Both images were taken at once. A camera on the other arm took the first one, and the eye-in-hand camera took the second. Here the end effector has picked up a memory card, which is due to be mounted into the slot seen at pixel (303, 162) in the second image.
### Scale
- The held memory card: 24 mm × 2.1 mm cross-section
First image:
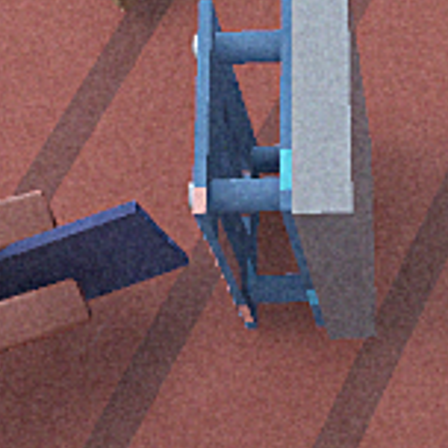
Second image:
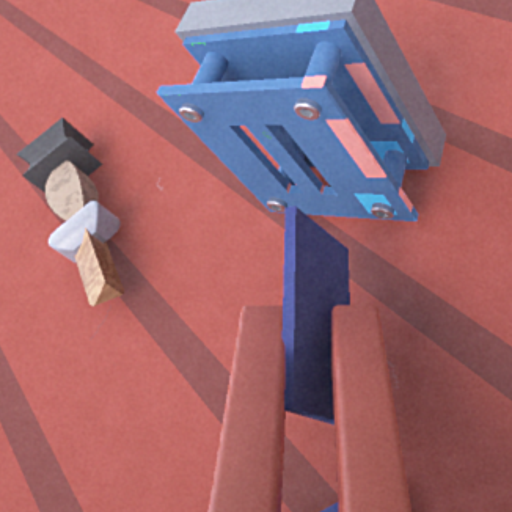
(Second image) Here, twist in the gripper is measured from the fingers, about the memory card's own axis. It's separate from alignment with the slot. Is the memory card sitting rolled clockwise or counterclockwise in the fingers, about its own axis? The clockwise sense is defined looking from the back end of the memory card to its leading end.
counterclockwise
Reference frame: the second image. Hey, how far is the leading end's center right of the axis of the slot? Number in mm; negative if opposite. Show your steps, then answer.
Leading end at (318, 228), slot at (303, 162)
Gap along the axis ≈ 11.3 mm
Pushed straight in, it lands at (334, 177)
Its miss has a component of 34.4 px right
Scale that way ≈ 5.0 px/mm
Offset = 34.4 / 5.0 = 6.9 mm
Answer: 6.9
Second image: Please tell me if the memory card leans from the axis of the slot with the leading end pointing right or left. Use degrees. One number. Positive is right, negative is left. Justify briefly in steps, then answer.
Leading end at (318, 228)
30 mm back along its center line: (320, 405)
If it were straight, that would be at (267, 396)
The difference has a component of 53.2 px right
At about 6.14 px/mm, that's 53.2 / 6.14 = 8.7 mm
Its back end leans asin(8.7 / 30) = 17° that way, so its leading end points left
Answer: -17
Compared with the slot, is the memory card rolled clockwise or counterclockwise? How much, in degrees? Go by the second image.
clockwise, 2°
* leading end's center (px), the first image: (164, 233)
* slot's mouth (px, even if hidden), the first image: (224, 192)
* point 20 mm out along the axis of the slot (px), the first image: (104, 197)
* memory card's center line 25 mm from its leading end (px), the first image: (27, 282)
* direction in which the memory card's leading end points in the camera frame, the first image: [0.94, -0.33, -0.04]
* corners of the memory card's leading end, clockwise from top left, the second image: (285, 207), (295, 205), (348, 247), (338, 249)
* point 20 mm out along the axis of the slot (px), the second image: (271, 256)
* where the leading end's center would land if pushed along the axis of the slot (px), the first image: (230, 230)
